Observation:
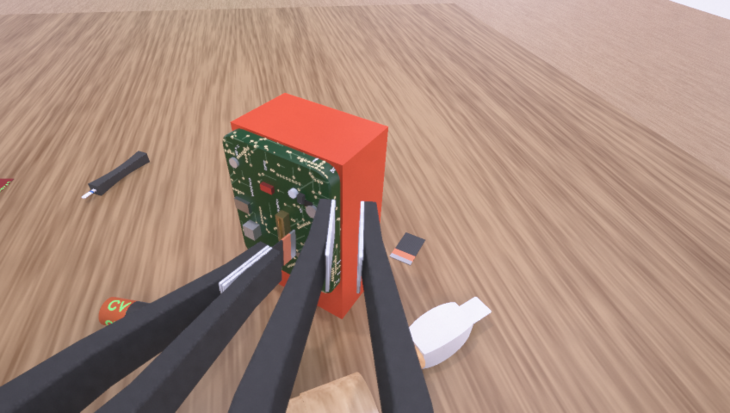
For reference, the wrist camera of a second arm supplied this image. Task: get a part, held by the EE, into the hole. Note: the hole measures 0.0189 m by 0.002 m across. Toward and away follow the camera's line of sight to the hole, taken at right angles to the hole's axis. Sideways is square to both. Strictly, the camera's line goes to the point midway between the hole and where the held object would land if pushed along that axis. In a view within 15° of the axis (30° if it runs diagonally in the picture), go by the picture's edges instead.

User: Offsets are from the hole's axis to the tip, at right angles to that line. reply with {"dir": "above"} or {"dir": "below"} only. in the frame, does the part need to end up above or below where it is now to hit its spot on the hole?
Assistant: {"dir": "above"}
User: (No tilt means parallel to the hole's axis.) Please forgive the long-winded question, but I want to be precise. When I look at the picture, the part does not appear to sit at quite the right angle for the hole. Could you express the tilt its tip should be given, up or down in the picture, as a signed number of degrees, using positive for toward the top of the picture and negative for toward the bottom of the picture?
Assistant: +3°
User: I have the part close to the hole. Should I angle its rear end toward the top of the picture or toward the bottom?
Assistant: Bottom
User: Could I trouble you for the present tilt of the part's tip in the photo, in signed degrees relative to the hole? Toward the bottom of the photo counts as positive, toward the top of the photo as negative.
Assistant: +3°
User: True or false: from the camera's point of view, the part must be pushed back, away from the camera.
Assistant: True
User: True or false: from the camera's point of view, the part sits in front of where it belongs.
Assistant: True
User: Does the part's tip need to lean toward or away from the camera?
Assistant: It needs to lean toward the camera.
